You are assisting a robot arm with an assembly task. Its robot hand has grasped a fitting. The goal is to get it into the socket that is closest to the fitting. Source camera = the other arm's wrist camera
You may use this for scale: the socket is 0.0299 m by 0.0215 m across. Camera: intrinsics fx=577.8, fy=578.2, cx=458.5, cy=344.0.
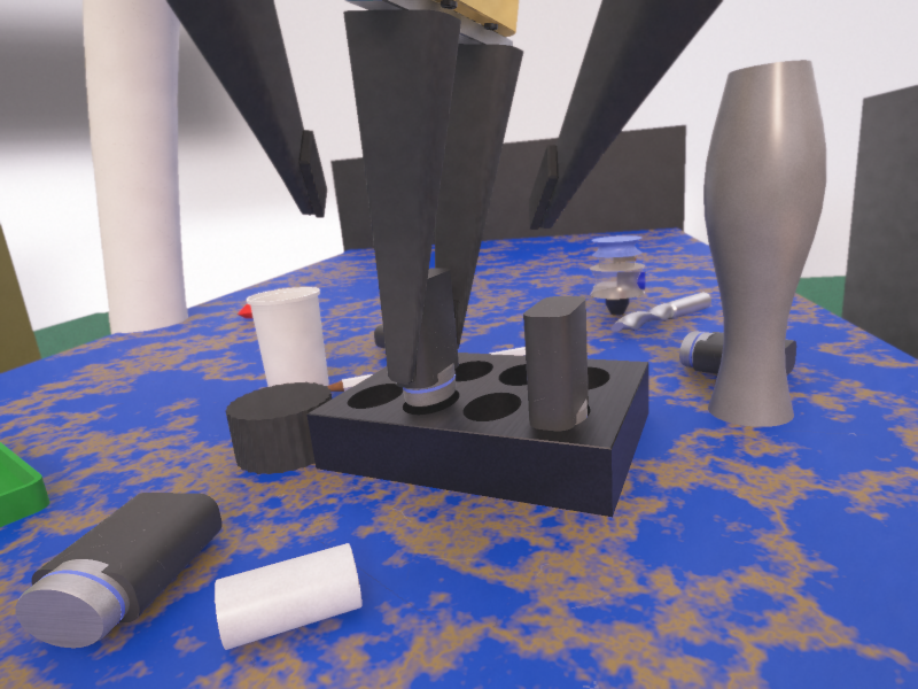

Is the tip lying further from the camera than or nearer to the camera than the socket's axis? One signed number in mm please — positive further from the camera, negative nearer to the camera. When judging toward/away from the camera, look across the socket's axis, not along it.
0.0
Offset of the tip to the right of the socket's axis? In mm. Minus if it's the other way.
0.0
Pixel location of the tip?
(430, 394)
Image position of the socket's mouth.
(431, 400)
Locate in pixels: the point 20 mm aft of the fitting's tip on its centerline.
(425, 347)
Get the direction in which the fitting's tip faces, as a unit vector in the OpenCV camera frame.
[0.09, 0.96, 0.27]
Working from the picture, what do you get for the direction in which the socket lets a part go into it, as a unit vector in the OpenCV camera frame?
[0.09, 0.96, 0.27]
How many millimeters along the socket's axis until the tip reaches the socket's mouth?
2.8 mm
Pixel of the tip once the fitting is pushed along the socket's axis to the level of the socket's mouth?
(431, 400)
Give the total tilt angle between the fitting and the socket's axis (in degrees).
0 deg
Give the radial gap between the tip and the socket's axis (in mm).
0.0 mm
